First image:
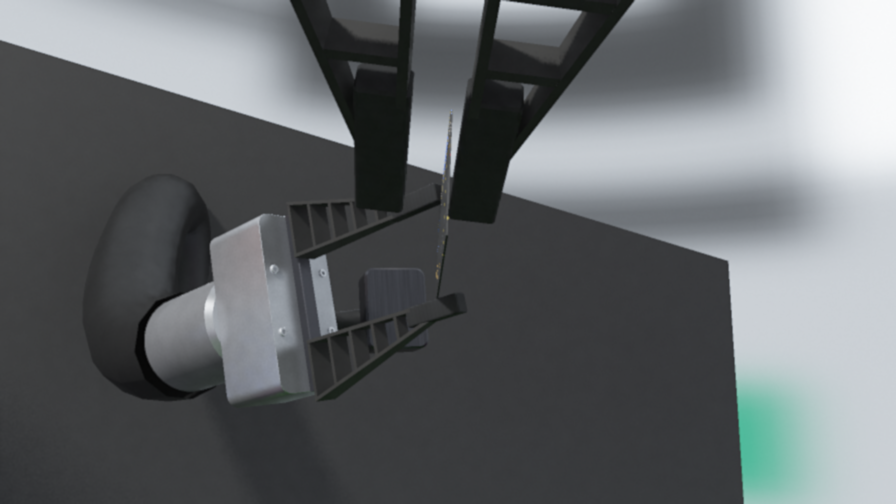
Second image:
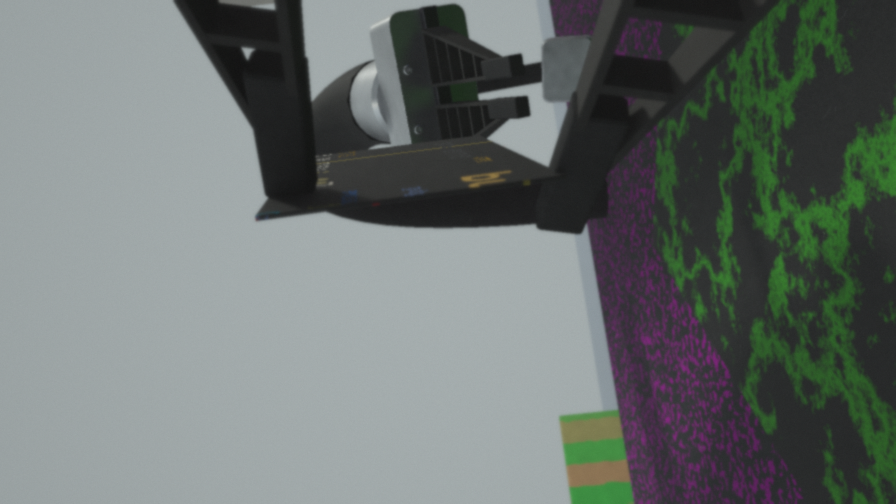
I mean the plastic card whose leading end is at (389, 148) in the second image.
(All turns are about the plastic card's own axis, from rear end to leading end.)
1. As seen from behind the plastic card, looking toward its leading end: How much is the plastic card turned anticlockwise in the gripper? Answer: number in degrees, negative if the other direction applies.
14

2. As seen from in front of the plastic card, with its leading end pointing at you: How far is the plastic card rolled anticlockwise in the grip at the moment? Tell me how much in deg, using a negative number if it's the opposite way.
-14
